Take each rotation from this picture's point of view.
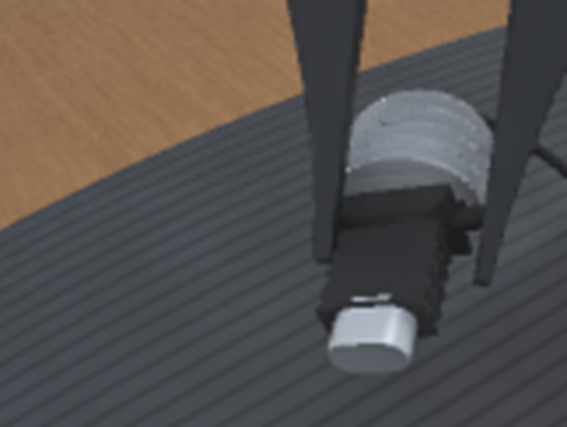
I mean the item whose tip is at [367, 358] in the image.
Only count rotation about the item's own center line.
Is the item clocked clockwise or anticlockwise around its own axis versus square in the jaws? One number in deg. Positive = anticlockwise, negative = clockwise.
18
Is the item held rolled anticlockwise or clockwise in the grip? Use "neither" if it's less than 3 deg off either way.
Anticlockwise
